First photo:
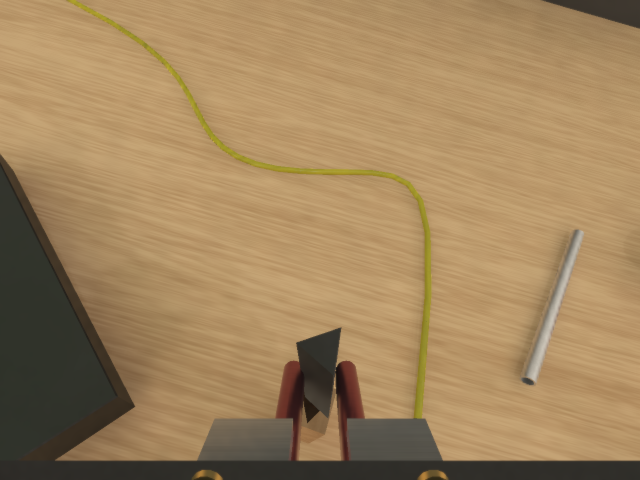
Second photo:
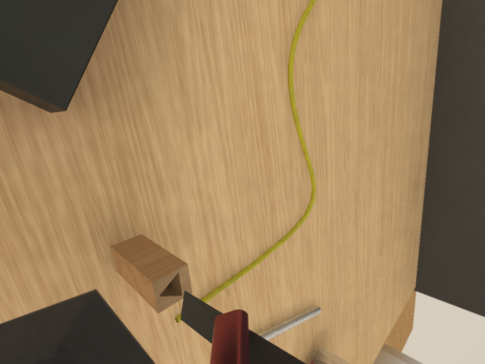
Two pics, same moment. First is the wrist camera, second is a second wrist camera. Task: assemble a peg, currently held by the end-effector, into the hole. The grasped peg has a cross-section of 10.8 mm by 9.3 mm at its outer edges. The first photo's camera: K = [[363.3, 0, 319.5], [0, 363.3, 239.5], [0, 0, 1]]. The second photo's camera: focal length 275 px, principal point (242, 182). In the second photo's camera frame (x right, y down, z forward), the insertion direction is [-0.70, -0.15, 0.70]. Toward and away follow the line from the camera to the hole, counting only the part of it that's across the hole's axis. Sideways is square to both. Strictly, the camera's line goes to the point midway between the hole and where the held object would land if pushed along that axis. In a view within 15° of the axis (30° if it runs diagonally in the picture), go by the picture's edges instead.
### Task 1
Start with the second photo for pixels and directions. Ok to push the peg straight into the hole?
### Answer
No. Tilt the peg's rear end 3° toward the bottom of the picture and 9° to the far side, pivoting on its tip. Turn it 36° clockwise, as seen from its rear end. Shift the peg 0.7 mm toward the top of the picture and 1.6 mm to the near side. Then slide it straight in.
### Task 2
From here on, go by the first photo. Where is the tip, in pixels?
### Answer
(322, 400)
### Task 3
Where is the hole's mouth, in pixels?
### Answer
(312, 404)
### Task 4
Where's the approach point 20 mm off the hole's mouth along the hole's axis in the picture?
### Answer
(321, 394)
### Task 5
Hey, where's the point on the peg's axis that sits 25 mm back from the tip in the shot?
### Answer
(322, 383)
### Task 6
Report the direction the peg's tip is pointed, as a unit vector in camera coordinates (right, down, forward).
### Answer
[0.00, 0.56, 0.83]
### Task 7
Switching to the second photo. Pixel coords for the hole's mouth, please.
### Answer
(173, 288)
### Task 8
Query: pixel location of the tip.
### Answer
(189, 303)
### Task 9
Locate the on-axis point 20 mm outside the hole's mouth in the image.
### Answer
(201, 311)
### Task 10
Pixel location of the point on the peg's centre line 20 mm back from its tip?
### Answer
(219, 323)
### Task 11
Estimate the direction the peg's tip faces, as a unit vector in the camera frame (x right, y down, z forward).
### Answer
[-0.66, 0.00, 0.76]
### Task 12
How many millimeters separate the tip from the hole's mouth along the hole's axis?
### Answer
11.1 mm
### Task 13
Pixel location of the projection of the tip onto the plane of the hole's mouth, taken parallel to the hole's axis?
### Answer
(174, 291)
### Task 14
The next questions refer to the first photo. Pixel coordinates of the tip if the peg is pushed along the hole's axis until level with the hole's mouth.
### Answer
(317, 405)
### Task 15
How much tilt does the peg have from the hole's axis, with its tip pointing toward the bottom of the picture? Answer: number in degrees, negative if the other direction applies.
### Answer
+1
